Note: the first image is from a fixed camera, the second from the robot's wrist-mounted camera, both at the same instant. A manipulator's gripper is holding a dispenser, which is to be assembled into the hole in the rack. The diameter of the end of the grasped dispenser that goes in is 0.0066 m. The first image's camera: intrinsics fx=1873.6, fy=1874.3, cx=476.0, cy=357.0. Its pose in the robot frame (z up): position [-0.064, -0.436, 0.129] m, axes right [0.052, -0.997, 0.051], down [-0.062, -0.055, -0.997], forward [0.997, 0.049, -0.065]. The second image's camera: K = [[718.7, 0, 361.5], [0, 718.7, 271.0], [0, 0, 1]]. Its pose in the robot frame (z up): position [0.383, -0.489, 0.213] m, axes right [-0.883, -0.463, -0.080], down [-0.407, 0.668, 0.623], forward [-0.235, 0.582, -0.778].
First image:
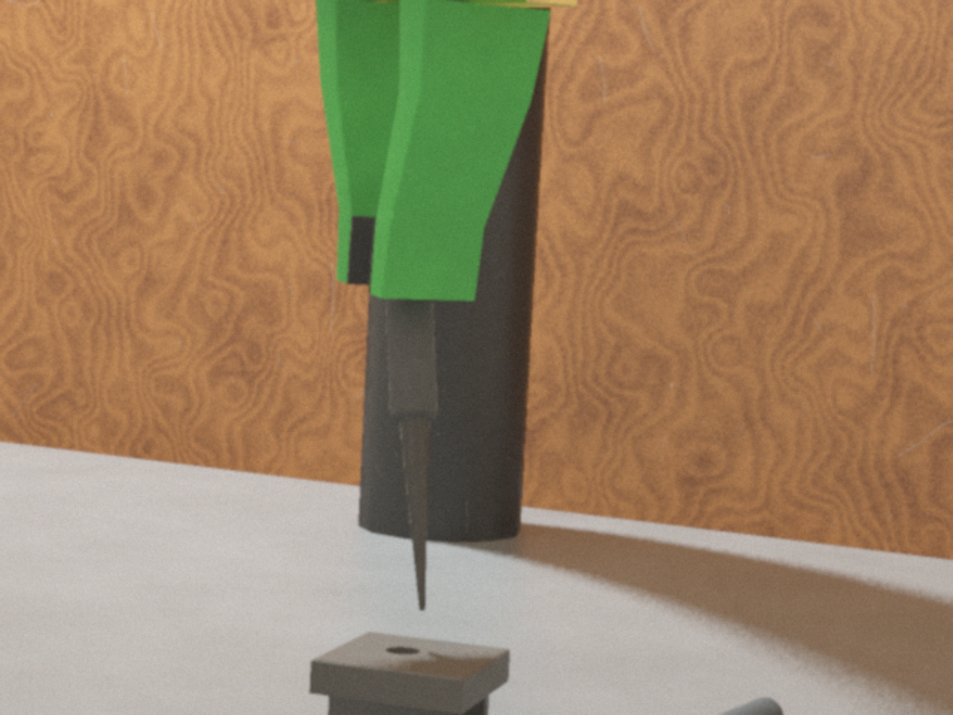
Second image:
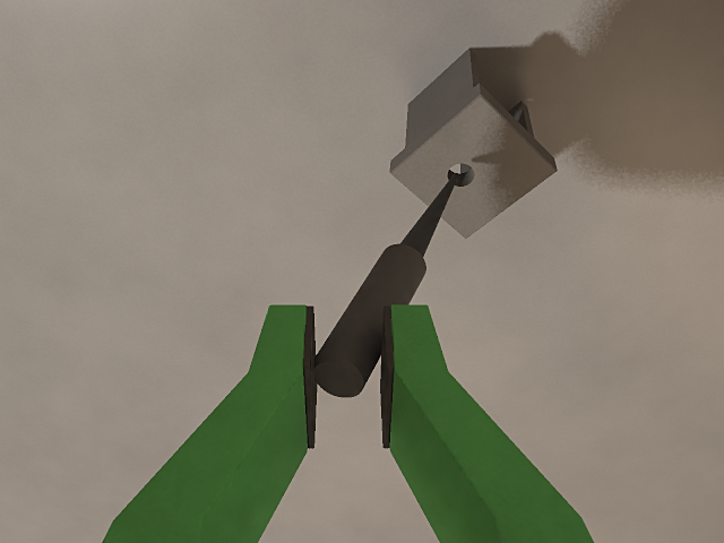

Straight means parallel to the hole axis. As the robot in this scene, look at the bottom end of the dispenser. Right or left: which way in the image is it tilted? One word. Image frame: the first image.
right

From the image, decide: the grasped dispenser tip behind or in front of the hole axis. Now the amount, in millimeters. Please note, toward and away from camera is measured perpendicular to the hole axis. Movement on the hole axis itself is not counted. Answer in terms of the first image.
Behind, 3.5 mm

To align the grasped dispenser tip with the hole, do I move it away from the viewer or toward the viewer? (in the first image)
Toward

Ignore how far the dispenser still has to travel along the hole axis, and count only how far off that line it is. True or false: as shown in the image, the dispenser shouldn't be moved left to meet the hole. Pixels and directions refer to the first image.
False

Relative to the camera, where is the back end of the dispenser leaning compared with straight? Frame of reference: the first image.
Away from the camera

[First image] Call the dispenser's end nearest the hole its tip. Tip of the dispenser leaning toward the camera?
Yes
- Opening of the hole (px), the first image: [402, 650]
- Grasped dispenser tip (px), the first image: [422, 610]
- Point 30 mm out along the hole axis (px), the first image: [409, 509]
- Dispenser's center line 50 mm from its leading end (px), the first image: [412, 379]
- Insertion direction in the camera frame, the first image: [-0.05, 1.00, 0.07]
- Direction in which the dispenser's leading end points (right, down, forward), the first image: [0.05, 0.98, -0.22]
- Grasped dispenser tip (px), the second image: [456, 175]
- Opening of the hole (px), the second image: [460, 175]
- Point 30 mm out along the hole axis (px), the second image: [464, 239]
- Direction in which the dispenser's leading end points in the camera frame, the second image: [0.37, -0.56, 0.74]
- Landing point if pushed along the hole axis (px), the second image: [455, 159]
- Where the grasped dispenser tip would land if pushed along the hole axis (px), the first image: [420, 647]

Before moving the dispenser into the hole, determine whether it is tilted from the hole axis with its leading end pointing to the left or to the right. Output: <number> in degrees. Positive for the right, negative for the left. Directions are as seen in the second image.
17

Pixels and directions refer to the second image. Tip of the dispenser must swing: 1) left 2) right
1
